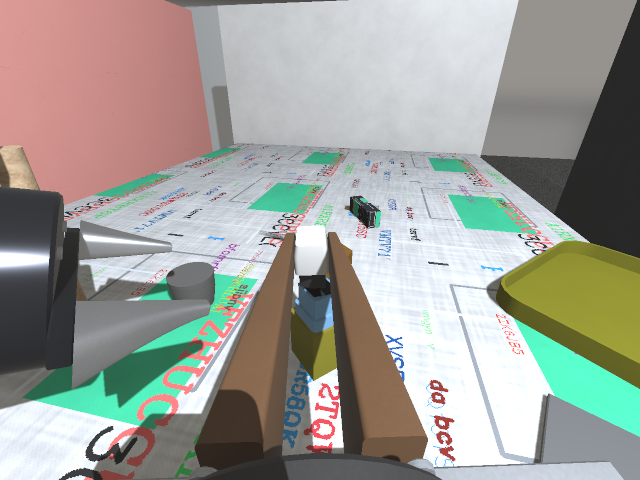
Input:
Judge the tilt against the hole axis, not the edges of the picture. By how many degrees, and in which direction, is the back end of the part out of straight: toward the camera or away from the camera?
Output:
6.0°, toward the camera

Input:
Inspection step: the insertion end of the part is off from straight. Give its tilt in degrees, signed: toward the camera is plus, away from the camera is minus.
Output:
-6.0°

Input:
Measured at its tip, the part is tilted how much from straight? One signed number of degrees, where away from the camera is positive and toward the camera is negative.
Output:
+6.0°

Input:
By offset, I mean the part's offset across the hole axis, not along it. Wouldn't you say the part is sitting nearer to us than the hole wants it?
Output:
No

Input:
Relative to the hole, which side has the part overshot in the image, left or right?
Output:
Left

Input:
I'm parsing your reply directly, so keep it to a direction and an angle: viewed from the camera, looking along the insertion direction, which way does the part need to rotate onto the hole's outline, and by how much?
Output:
counterclockwise 30.8°

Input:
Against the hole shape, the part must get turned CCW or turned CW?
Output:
CCW
